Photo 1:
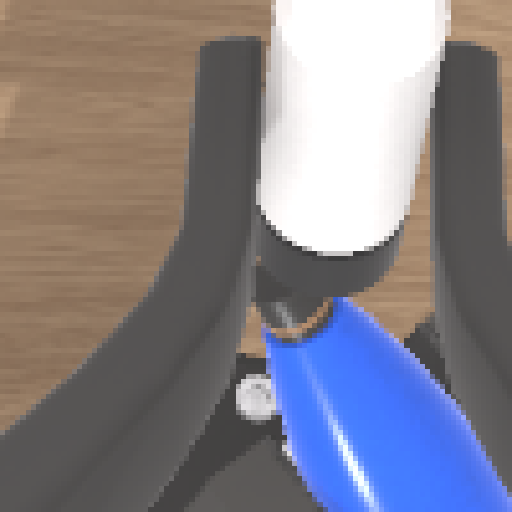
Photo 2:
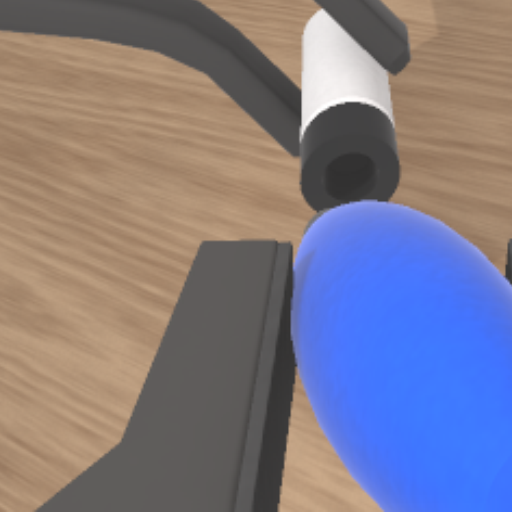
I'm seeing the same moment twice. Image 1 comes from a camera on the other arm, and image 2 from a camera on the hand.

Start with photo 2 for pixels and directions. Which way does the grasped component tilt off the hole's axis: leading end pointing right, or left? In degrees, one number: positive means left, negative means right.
+10
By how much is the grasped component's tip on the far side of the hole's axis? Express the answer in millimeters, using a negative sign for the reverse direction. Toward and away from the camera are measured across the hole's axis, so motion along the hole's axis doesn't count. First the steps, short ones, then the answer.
Photo 2: leading end at (328, 236), hole at (350, 177)
Photo 1: leading end at (278, 275), hole at (326, 230)
Let g be the gap along the axis, d the offset away from photo 2's camera, and s the offset to the right in photo 2
s ≈ -2.7 mm
In photo 2 it looks 5.5 mm out along the axis: 0.64 g + 0.77 d + 0.01 s = 5.5
In photo 1 it looks 4.0 mm out along the axis: 0.5 g - 0.57 d - 0.65 s = 4.0
Solving: g = 6.5 mm, d = 1.8 mm
Answer: +1.8
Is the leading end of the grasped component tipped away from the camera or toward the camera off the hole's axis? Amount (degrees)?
Away, 29°
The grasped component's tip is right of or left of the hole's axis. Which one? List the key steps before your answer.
Leading end at (328, 236), hole at (350, 177)
Gap along the axis ≈ 6.5 mm
Pushed straight in, it lands at (327, 193)
Its miss has a component of 24.1 px left
Scale that way ≈ 8.84 px/mm
Offset = 24.1 / 8.84 = 2.7 mm
Answer: Left
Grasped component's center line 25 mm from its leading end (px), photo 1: (393, 468)
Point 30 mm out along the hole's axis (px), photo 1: (297, 403)
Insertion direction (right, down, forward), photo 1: [0.08, -0.57, -0.82]
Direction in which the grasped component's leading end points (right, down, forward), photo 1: [-0.38, -0.72, -0.58]
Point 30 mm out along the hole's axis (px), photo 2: (365, 433)
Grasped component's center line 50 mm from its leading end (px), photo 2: (484, 437)
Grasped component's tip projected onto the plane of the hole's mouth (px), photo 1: (283, 234)
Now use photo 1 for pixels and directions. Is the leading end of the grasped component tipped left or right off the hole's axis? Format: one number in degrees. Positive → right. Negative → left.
-29
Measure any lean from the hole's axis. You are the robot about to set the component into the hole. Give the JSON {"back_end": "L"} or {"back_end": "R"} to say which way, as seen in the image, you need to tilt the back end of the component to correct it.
{"back_end": "L"}
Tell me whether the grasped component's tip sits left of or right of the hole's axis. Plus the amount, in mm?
Left, 3.1 mm
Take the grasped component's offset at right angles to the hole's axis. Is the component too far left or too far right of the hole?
left
